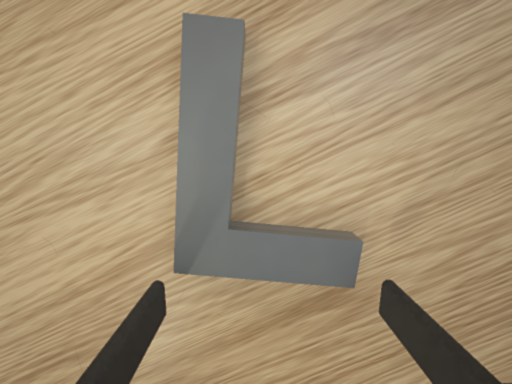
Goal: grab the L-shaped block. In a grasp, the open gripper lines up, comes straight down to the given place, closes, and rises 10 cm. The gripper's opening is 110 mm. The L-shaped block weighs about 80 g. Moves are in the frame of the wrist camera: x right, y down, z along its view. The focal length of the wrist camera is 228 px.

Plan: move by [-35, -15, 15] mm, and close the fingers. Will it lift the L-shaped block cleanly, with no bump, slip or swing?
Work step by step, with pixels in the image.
Open fingertips: [117, 259] and [305, 258]
Their height above the table: 8 mm
Way in: a finger hits the L-shaped block at [312, 279].
Answer: No.

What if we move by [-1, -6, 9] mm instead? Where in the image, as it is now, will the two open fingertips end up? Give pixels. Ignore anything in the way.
[170, 279] and [367, 278]

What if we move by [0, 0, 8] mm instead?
[172, 290] and [371, 290]
